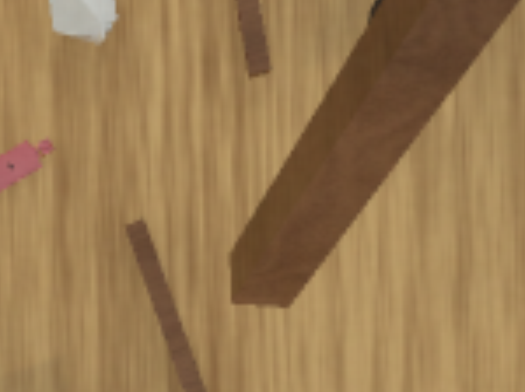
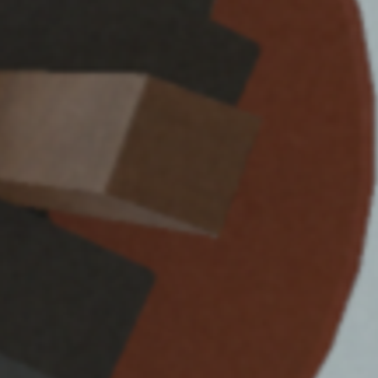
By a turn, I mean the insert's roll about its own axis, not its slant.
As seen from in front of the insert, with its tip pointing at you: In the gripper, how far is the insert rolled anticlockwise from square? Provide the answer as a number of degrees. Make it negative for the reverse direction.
+5
